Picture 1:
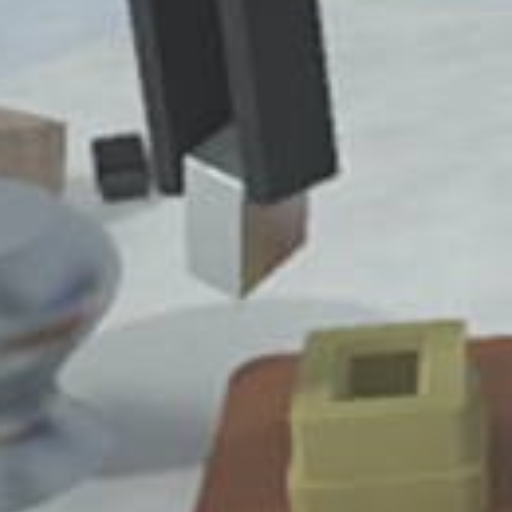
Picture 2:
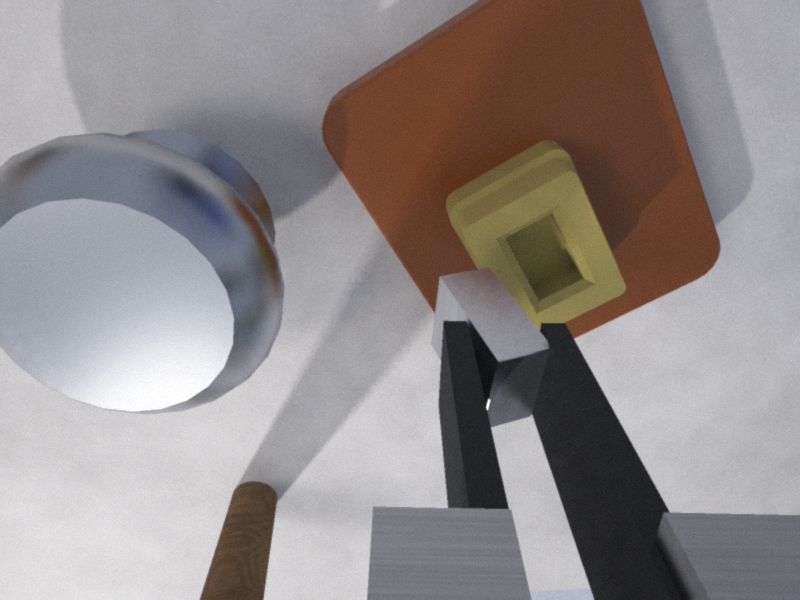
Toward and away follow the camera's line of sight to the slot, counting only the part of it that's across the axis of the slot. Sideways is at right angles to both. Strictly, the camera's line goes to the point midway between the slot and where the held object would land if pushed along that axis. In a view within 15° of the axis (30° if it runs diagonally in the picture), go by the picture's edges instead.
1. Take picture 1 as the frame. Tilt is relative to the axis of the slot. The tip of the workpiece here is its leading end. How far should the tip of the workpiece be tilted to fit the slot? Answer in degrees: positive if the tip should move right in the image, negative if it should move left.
+8°
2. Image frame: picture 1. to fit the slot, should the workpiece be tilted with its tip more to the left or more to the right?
right
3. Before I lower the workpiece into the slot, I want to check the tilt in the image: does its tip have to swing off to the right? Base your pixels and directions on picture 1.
Yes
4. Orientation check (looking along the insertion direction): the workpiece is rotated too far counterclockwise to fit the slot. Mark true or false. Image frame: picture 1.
False
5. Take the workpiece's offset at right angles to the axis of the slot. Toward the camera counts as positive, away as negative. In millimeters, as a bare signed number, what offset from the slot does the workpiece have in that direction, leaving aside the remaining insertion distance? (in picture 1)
-13.4
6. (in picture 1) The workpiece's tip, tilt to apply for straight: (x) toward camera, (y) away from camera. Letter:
x
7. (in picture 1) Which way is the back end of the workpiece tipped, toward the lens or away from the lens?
Toward the lens
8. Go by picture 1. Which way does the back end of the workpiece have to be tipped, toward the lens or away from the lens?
Away from the lens
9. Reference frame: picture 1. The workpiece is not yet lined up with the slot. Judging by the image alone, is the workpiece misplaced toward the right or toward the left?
Toward the left
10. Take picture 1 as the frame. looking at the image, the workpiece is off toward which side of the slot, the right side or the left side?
the left side
